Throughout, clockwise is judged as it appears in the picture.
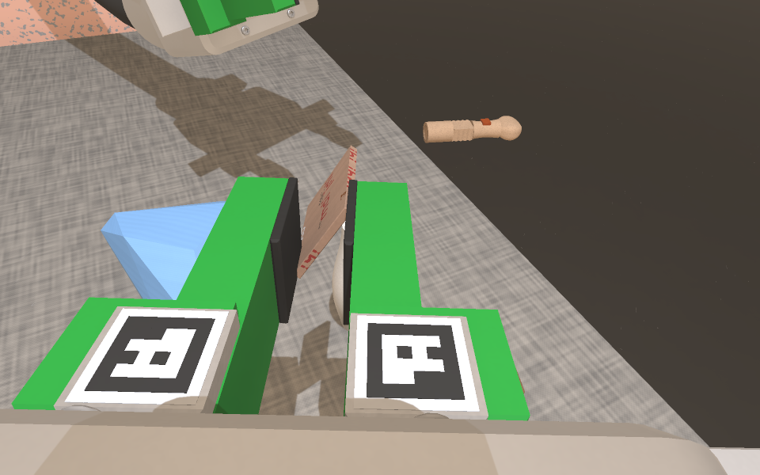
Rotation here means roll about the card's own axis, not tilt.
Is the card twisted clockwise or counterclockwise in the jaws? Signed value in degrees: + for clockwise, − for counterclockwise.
31.8
